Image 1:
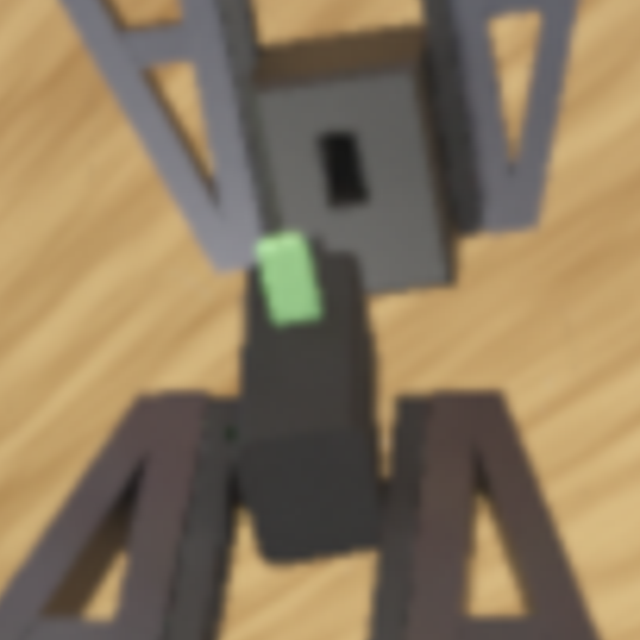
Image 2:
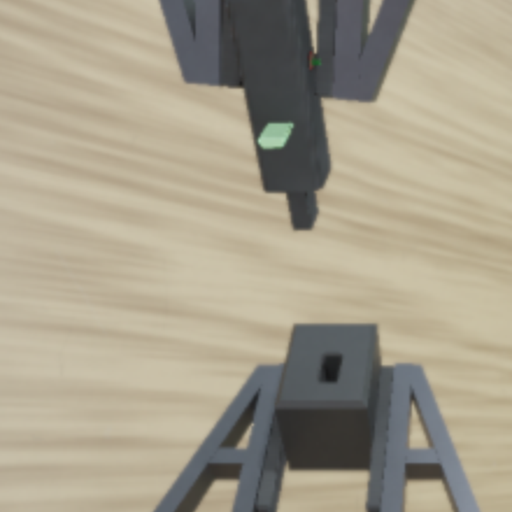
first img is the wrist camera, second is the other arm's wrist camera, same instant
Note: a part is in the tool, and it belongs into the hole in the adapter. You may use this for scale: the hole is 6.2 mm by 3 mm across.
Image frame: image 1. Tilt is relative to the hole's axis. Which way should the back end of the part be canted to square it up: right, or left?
It should be canted left.
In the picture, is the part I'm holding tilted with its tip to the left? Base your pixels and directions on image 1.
Yes
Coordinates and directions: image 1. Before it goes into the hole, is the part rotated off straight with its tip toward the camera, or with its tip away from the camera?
It's rotated with its tip toward the camera.
